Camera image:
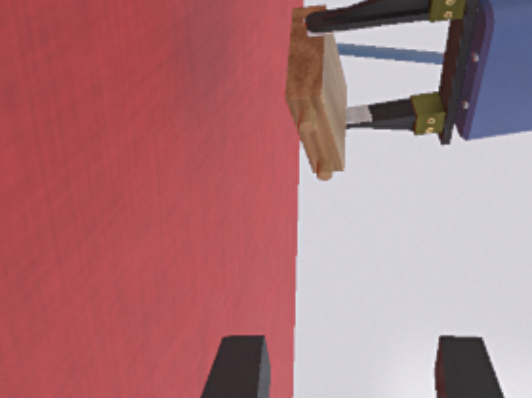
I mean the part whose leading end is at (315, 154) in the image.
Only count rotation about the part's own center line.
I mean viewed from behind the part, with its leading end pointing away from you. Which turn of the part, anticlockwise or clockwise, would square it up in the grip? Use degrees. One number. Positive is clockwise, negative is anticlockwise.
-9.5

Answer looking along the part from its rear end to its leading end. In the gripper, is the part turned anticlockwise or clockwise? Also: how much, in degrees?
9.5 degrees clockwise

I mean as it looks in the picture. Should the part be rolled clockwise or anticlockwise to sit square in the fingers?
Clockwise
